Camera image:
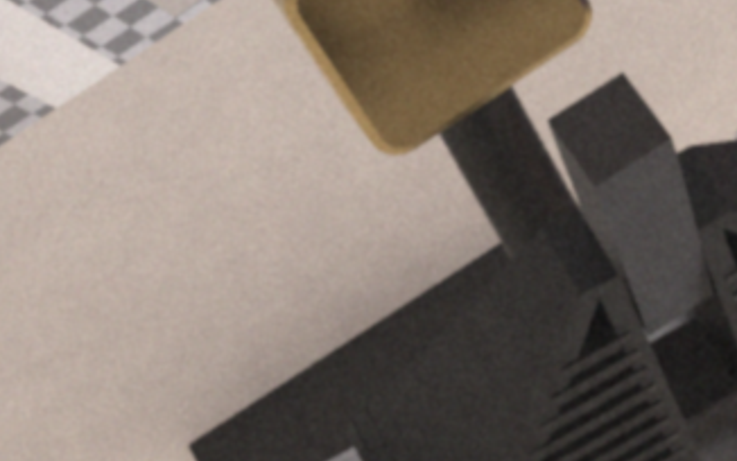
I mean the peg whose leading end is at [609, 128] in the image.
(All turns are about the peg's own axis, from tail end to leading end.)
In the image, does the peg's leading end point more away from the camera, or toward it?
Toward
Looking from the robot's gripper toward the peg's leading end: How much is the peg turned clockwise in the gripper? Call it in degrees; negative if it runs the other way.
4.0
